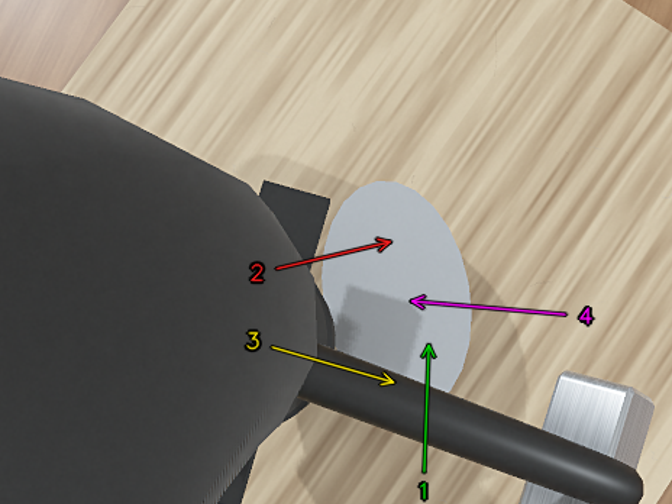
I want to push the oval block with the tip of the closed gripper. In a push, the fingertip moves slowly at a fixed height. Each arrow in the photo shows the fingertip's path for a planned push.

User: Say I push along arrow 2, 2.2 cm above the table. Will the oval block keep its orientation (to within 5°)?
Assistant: No
